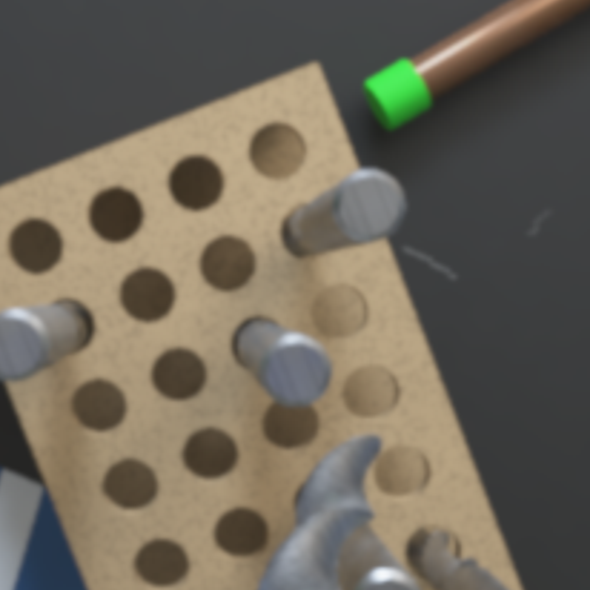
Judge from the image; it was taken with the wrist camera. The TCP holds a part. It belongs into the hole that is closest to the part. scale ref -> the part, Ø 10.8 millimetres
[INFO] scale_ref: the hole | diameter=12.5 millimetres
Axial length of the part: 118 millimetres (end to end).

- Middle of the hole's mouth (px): (290, 424)
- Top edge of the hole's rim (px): (290, 395)
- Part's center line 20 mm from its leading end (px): (335, 511)
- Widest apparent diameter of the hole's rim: 57 px
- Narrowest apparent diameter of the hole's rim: 56 px
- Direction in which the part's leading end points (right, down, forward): [0.27, -0.27, 0.92]
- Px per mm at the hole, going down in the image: 4.5
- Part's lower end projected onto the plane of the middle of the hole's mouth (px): (301, 405)
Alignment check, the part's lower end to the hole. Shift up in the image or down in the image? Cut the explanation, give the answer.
Down
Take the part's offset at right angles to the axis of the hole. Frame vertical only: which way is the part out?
Toward the top
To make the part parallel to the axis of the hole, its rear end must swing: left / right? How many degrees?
15° right
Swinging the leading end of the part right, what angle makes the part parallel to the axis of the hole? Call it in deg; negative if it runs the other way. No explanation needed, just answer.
-15
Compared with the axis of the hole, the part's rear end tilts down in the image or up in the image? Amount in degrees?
14° down
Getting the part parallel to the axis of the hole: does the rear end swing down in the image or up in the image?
Up
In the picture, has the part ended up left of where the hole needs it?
No
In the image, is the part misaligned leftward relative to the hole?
No
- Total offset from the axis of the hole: 5 mm
